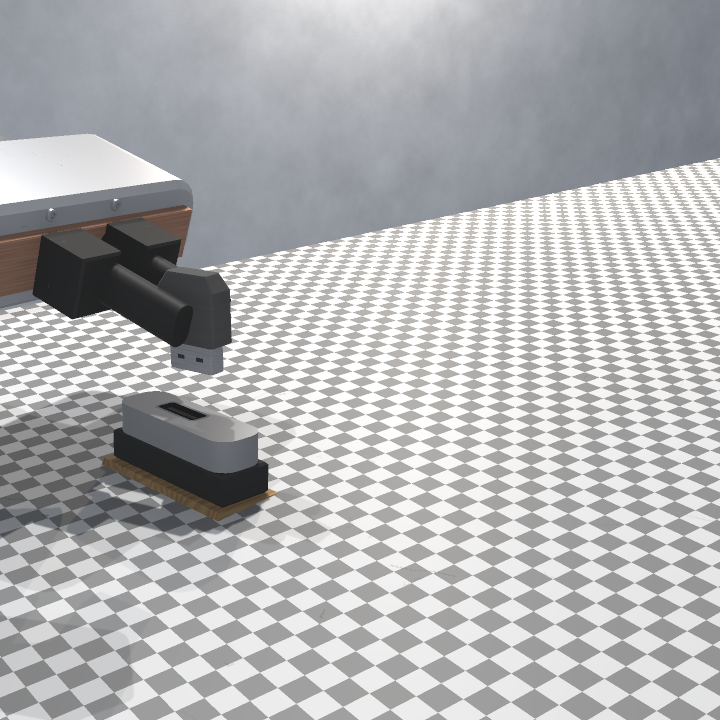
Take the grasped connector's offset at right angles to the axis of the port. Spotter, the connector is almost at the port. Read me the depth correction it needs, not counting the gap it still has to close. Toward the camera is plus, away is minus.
-4 mm

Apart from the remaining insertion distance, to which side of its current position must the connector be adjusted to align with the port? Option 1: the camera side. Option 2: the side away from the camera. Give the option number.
2

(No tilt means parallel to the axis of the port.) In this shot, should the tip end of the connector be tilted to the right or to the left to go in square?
It should be tilted to the left.

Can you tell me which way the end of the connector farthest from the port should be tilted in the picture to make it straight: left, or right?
Right

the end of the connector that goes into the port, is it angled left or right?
right

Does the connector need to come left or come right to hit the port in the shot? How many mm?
Left, 6 mm
